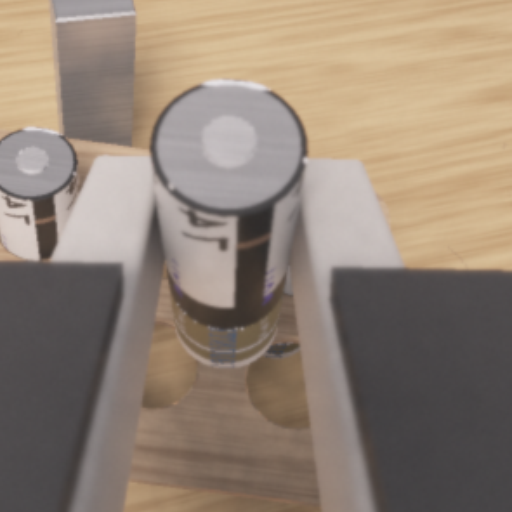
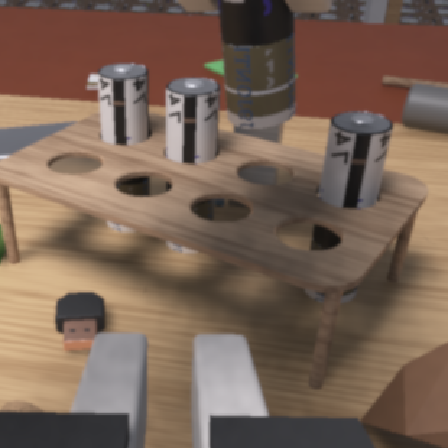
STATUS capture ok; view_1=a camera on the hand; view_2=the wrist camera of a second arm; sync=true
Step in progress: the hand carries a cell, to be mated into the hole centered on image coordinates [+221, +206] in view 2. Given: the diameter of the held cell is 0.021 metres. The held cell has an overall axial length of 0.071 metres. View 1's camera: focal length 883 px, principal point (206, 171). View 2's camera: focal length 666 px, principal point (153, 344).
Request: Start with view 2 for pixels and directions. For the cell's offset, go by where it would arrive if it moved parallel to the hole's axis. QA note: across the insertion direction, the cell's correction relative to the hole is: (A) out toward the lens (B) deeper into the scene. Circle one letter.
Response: B

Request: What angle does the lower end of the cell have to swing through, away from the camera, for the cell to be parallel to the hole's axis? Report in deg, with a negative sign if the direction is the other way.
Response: -3.6

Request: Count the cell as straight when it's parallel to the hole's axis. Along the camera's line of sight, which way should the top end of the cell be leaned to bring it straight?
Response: Away from the camera

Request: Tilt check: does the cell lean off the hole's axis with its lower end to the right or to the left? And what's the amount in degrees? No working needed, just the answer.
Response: Right, 7.8 degrees

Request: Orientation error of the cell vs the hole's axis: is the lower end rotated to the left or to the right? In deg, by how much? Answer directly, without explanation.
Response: Right, 7.8 degrees
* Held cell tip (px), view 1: (226, 317)
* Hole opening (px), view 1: (151, 362)
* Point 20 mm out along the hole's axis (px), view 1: (155, 327)
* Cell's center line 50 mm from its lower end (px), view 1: (227, 209)
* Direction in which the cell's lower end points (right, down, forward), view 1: [0.01, 0.47, 0.88]
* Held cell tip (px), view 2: (261, 114)
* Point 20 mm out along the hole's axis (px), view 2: (224, 152)
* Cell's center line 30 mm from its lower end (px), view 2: (256, 12)
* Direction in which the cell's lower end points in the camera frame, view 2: [0.15, 0.73, 0.66]
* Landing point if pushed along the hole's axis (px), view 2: (251, 220)
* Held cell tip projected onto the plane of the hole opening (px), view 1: (208, 384)

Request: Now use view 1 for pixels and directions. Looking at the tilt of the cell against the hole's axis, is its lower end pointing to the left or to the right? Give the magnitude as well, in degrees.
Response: Right, 5.0 degrees

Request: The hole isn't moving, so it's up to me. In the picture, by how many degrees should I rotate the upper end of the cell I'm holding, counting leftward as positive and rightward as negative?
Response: -5.0°

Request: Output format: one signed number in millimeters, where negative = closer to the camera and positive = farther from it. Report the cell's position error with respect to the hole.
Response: -3
